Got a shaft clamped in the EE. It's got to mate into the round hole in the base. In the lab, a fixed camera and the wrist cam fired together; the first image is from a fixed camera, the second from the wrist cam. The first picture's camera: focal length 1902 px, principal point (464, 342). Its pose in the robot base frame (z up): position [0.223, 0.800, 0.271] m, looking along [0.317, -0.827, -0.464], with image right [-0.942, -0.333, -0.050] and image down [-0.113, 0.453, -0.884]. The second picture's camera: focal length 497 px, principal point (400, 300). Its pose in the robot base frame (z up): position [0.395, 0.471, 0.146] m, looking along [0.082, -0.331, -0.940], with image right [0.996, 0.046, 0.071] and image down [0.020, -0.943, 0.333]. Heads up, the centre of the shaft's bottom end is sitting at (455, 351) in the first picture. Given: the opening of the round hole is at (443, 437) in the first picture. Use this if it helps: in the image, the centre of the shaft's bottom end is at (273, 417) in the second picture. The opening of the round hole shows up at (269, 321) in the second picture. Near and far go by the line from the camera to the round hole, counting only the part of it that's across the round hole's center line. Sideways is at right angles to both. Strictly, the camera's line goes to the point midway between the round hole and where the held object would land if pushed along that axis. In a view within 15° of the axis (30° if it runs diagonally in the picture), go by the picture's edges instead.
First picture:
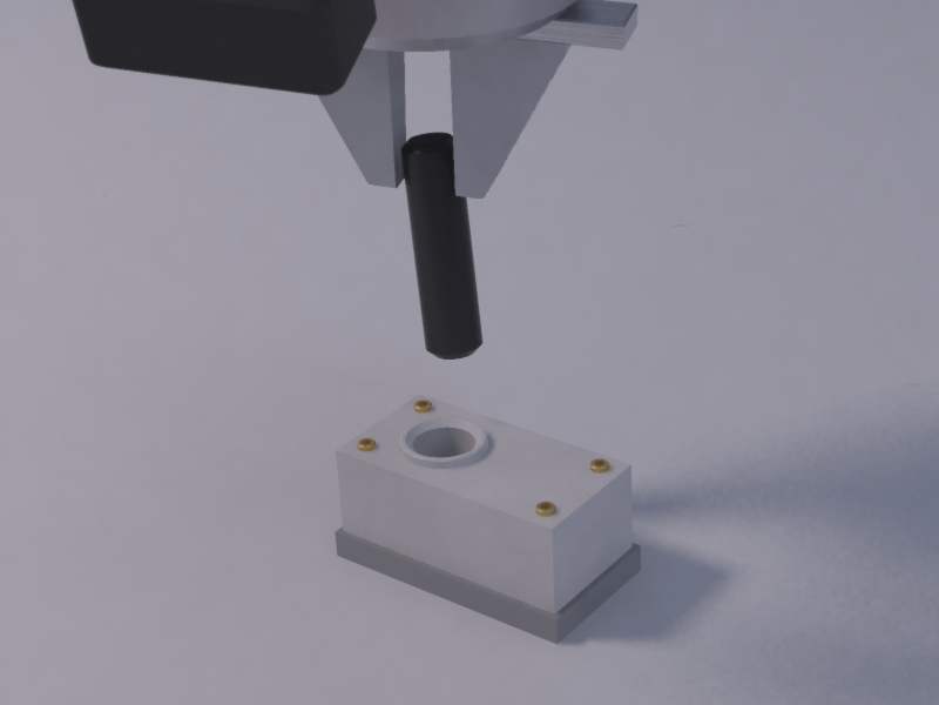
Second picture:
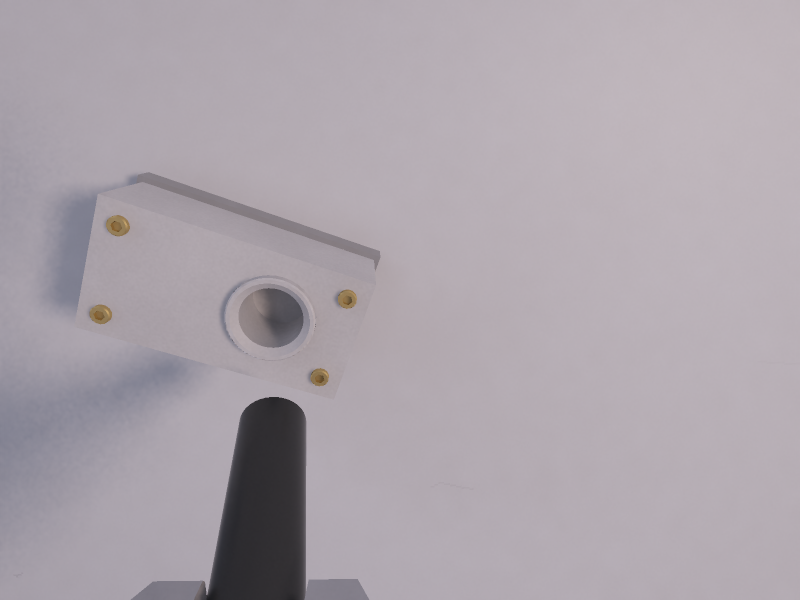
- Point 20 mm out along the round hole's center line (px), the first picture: (439, 365)

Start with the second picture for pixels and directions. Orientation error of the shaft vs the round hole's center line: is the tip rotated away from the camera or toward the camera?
Toward

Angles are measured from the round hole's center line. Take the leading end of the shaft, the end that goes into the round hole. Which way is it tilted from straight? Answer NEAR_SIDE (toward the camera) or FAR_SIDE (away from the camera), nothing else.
NEAR_SIDE
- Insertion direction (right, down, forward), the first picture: [0.05, 0.88, 0.46]
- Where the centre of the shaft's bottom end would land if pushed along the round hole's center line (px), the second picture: (283, 386)

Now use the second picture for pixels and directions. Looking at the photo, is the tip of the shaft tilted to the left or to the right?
To the left.

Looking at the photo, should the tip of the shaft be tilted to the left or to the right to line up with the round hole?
To the right.
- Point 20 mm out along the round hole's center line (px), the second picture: (252, 358)

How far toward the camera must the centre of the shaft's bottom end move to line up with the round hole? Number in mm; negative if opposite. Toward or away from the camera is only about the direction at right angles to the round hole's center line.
15.8
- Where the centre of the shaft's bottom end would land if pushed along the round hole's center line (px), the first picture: (458, 401)
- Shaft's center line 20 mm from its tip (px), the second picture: (267, 485)
